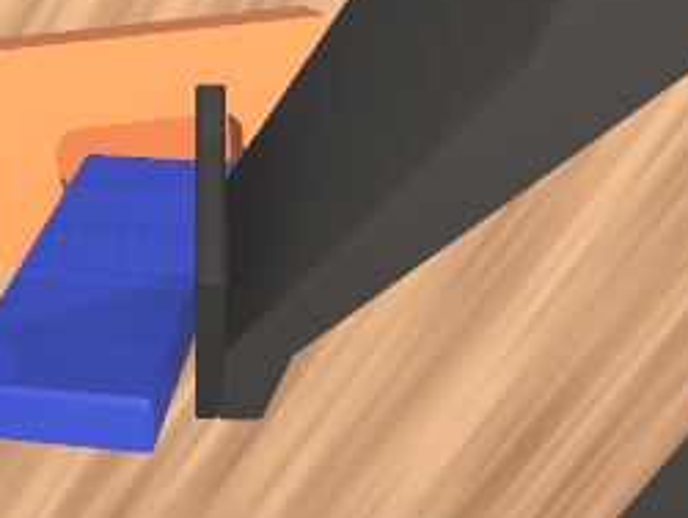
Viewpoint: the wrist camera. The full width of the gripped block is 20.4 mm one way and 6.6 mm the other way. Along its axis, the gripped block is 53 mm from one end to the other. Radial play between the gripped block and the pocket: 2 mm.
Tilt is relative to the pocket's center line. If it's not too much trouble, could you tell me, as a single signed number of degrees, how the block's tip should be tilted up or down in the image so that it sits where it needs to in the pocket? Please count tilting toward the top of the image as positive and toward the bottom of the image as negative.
-13.8°
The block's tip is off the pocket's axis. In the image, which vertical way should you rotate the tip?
Down
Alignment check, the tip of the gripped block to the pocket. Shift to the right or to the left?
Left
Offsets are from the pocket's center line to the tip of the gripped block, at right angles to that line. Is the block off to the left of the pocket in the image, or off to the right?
It's off to the right.
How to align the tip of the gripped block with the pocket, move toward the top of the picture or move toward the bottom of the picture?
Up
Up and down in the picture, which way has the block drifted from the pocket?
Down
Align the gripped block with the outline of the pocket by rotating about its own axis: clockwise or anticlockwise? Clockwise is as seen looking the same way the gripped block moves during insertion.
Anticlockwise
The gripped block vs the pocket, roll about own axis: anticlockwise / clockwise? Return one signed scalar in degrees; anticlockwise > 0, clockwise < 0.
-4.5
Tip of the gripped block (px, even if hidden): [163, 180]
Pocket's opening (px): [152, 161]
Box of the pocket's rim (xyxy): [54, 109, 247, 213]
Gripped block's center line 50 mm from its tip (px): [58, 401]
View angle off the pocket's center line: 11.7°
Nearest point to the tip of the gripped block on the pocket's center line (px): [154, 167]
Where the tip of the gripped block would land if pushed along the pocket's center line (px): [161, 175]
